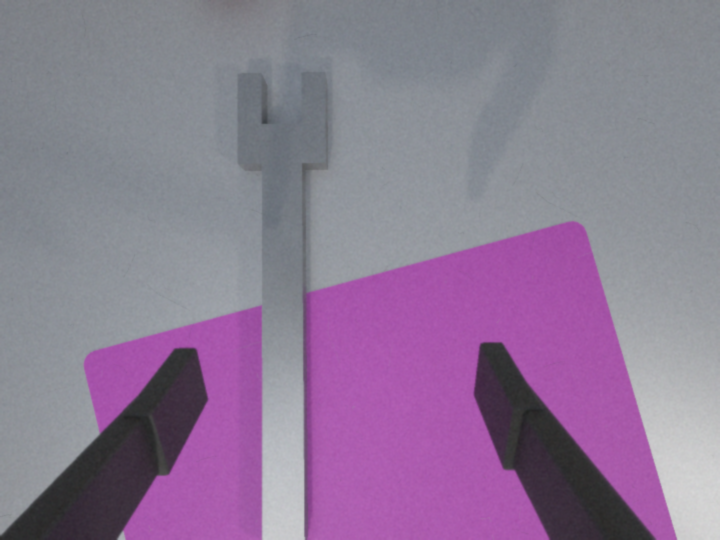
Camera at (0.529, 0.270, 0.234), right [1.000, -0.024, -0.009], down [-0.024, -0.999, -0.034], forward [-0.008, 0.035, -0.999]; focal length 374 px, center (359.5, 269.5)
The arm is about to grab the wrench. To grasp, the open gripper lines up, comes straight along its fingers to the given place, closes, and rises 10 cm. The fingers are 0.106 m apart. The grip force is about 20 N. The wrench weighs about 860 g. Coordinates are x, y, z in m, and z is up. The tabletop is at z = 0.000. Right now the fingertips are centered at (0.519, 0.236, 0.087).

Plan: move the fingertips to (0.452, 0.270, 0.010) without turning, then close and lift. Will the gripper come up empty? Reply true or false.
false

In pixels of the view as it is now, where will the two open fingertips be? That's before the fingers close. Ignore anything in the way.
(146, 287) and (322, 284)

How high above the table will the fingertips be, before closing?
0.010 m

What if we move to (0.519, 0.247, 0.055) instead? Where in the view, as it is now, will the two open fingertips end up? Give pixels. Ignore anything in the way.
(231, 334) and (455, 330)

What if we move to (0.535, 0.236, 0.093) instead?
(237, 377) and (522, 372)

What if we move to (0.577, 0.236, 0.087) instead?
(352, 371) and (626, 366)

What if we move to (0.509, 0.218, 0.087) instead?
(178, 420) and (451, 416)
